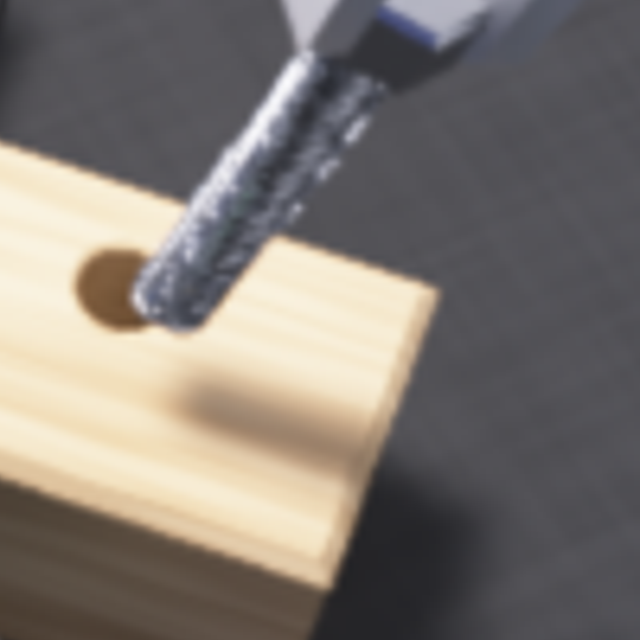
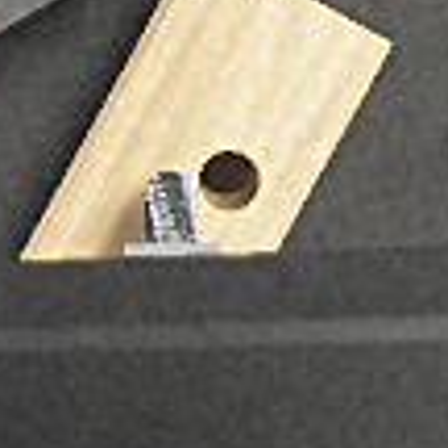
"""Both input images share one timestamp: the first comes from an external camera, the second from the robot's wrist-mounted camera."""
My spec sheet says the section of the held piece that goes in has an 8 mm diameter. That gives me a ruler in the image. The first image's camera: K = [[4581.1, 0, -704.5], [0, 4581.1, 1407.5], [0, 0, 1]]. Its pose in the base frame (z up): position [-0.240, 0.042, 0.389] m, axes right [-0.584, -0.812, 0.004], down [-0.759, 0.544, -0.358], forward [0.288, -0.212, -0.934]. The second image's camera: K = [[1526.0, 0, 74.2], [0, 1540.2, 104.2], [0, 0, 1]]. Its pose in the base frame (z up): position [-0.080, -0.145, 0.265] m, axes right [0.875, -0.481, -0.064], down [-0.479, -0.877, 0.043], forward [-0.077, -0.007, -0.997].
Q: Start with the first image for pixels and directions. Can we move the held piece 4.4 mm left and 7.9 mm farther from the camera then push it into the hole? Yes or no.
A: No. Swing the held piece's rear end 14.5 deg left and 7.9 deg closer to the camera, pivoting on its tip. Then make that move, and slide it straight in.
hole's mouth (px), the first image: (125, 287)
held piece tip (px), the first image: (171, 301)
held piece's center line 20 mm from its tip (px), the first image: (276, 162)
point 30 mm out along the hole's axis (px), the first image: (185, 85)
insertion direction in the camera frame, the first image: [0.00, 0.36, 0.93]
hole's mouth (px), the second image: (229, 181)
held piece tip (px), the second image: (170, 192)
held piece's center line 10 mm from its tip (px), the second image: (171, 219)
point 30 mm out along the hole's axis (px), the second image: (237, 202)
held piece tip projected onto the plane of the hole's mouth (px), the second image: (170, 185)
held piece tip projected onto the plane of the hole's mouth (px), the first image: (150, 368)
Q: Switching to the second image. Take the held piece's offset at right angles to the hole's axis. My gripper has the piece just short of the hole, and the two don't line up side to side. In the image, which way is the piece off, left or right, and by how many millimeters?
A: Left, 9.0 mm
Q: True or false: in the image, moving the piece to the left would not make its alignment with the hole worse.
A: False
